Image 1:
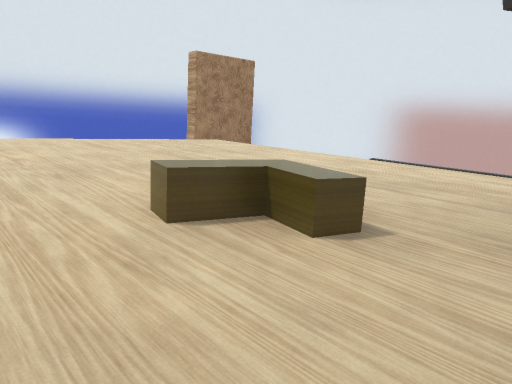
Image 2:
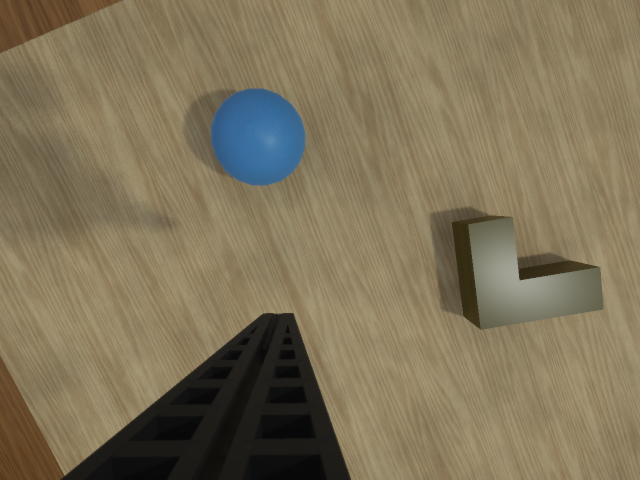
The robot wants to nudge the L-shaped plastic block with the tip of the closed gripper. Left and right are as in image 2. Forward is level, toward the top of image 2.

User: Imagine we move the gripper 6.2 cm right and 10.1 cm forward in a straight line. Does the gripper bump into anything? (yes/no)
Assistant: no
